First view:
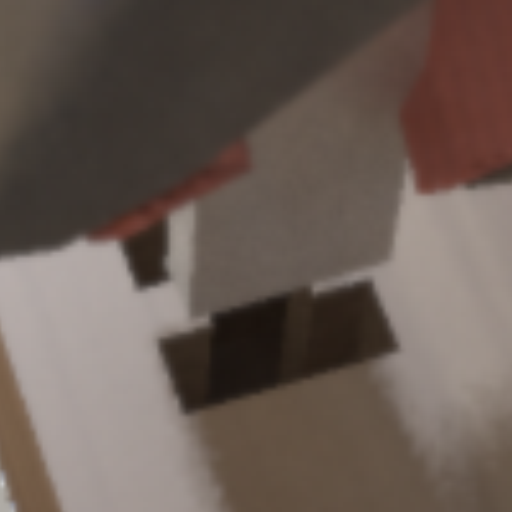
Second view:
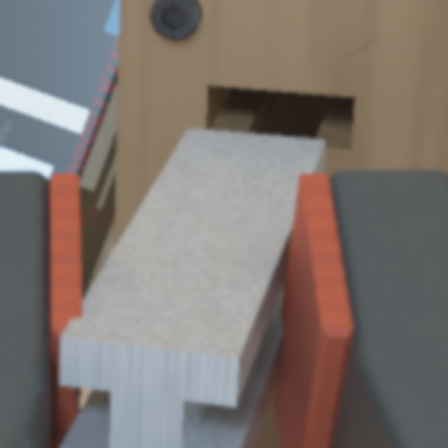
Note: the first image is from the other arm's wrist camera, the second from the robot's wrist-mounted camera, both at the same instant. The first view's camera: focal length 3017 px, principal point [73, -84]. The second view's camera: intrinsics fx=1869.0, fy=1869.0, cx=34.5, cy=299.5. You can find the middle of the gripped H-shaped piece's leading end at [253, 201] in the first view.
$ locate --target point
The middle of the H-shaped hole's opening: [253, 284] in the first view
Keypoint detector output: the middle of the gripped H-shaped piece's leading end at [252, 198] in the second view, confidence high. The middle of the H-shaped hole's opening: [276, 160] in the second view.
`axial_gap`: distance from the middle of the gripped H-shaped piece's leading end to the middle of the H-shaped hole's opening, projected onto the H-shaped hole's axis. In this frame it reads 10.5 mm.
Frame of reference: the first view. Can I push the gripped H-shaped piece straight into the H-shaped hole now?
Yes. It's lined up and straight, so guide it straight in.
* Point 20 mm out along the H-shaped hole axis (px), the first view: [272, 113]
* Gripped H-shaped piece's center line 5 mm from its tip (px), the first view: [257, 157]
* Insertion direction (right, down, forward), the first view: [0.00, 0.57, 0.82]
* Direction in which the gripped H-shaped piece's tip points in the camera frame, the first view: [0.00, 0.57, 0.82]
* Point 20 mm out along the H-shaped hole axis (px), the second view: [242, 239]
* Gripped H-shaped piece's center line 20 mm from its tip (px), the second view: [212, 286]
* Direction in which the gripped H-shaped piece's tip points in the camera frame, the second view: [0.27, -0.40, 0.88]
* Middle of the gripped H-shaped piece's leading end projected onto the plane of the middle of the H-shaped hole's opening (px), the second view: [270, 159]
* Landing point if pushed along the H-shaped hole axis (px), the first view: [244, 286]
